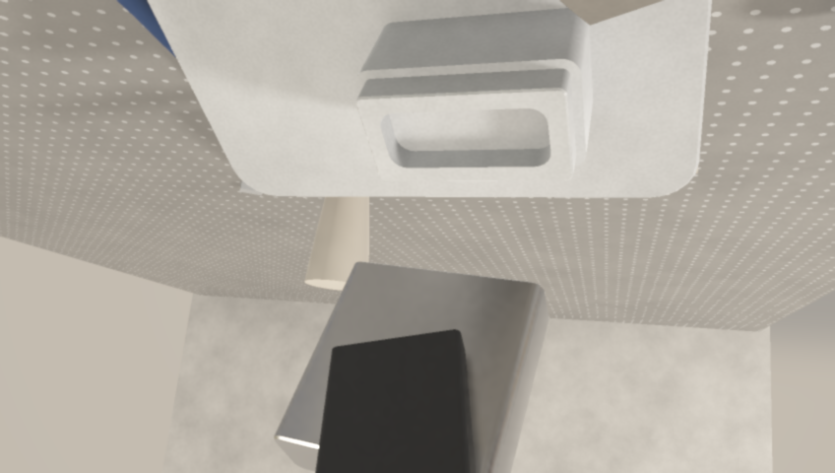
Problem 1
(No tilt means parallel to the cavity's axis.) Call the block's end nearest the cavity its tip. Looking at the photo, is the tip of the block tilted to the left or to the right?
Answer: To the right.
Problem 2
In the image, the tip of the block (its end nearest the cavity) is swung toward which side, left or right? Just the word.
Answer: right
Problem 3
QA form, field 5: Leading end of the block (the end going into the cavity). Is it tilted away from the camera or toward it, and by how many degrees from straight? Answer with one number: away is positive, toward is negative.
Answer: -6°
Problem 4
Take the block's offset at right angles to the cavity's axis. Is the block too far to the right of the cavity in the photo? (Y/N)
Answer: Y
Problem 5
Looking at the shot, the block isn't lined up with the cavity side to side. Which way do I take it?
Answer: Left
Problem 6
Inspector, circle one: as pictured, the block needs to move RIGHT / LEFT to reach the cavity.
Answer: Left
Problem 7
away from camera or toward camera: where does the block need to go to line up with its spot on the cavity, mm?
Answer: away from camera, 6 mm
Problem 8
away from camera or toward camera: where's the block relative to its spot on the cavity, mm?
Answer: toward camera, 6 mm
